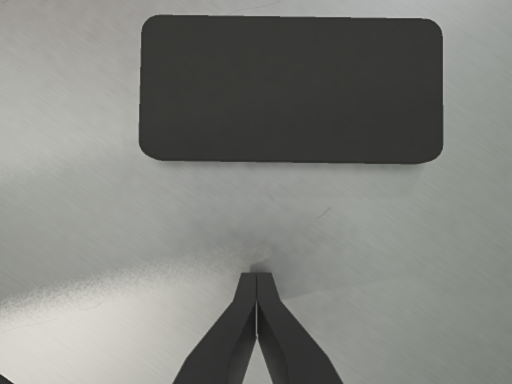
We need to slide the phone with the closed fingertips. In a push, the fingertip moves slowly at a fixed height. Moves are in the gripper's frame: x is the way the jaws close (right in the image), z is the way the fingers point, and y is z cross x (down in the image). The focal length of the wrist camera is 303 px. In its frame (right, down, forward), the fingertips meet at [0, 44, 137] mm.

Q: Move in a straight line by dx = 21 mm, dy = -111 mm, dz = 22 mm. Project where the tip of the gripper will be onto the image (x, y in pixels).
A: [299, 43]

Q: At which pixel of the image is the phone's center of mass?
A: [290, 91]

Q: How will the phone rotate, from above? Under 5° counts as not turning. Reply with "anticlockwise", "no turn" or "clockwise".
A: no turn
